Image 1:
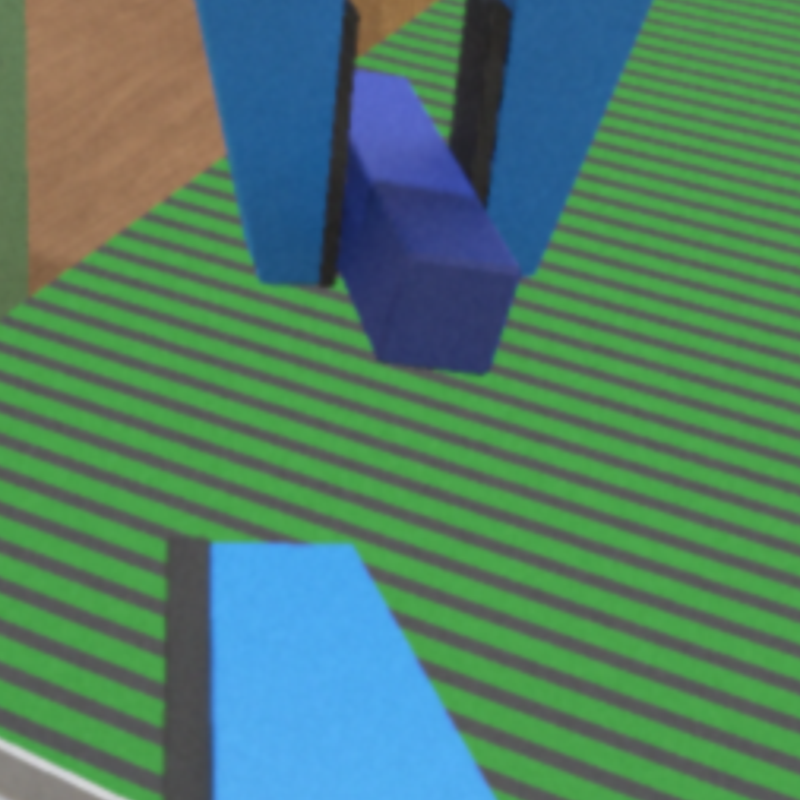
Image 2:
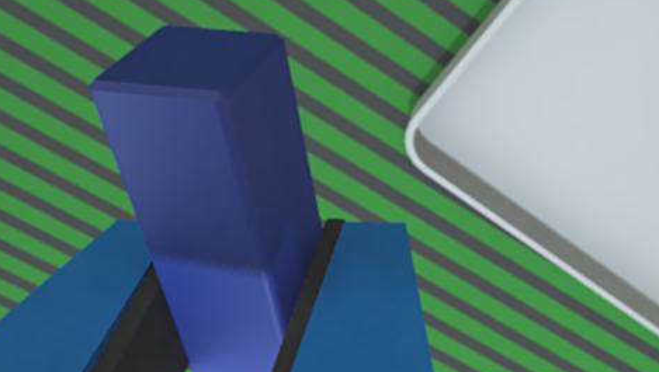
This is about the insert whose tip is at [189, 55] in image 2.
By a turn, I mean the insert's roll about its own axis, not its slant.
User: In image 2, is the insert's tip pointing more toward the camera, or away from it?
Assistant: Toward

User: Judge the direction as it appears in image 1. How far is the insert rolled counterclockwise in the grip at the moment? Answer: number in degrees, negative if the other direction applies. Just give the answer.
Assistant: -10
